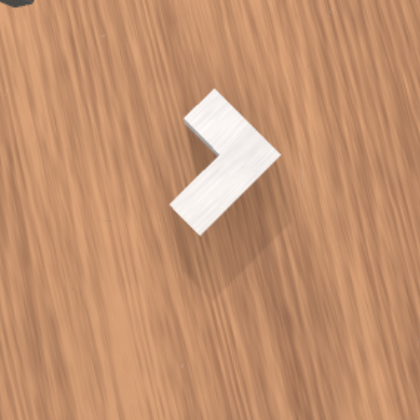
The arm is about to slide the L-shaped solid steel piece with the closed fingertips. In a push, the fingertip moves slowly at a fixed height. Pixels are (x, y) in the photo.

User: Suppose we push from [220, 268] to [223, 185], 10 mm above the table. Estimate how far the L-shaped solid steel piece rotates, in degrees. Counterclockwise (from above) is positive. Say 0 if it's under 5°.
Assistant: -15
